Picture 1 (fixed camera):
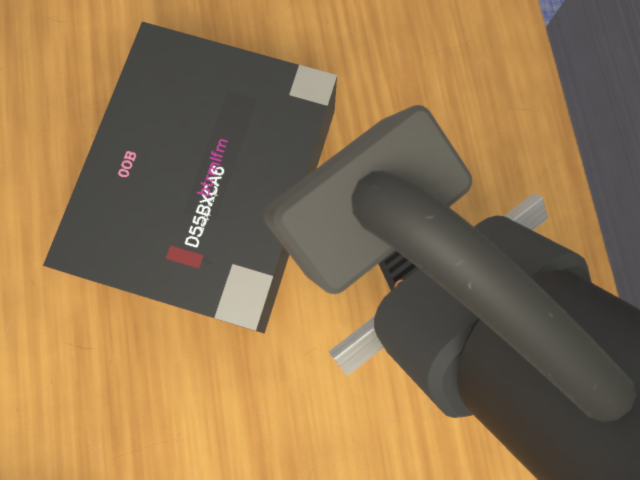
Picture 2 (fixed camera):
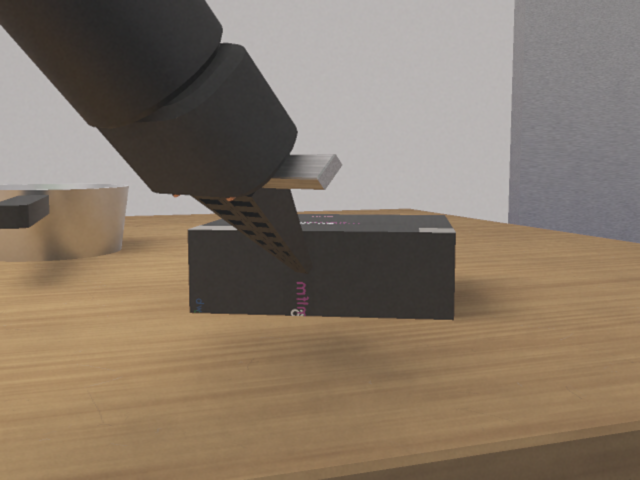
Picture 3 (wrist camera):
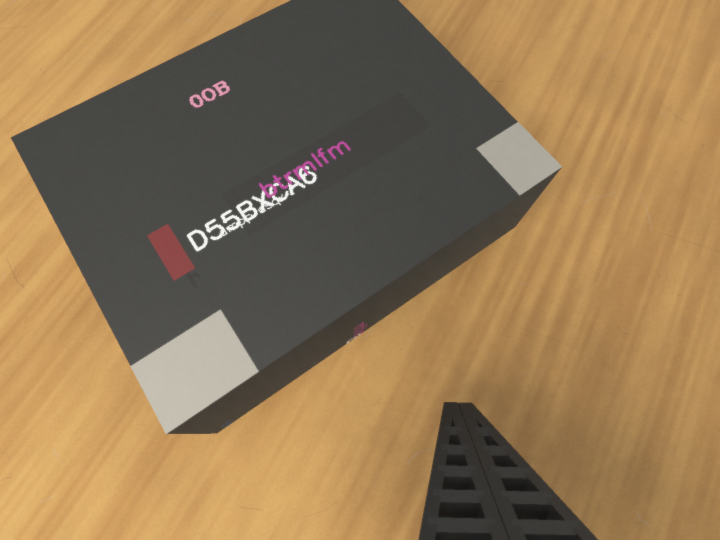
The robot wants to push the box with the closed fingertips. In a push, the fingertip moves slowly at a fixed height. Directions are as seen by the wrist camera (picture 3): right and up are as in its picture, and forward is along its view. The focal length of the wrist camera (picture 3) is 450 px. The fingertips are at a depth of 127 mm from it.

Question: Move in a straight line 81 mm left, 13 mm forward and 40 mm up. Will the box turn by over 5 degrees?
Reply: Yes.

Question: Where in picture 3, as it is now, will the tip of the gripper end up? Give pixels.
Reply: (189, 267)

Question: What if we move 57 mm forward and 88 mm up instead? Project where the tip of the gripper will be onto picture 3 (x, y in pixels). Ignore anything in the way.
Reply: (426, 149)

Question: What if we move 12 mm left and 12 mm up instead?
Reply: (415, 366)
